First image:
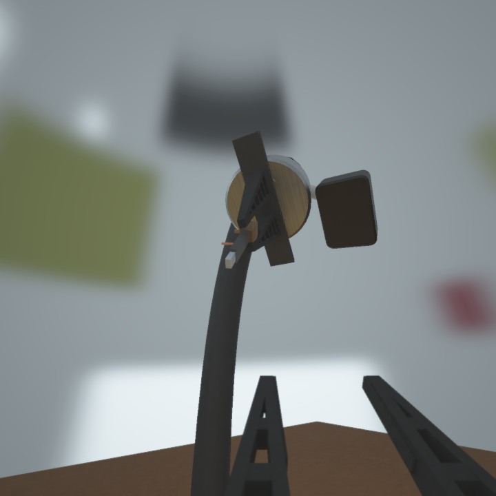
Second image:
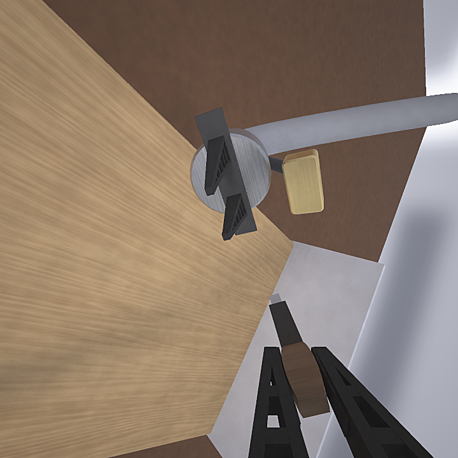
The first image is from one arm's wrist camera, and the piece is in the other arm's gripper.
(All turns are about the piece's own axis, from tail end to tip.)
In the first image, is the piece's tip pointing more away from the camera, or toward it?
Toward
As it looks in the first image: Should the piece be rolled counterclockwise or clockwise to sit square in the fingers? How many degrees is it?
17° counterclockwise
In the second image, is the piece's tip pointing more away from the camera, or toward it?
Away
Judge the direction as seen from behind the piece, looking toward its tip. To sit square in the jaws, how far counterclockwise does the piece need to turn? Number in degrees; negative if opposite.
-17
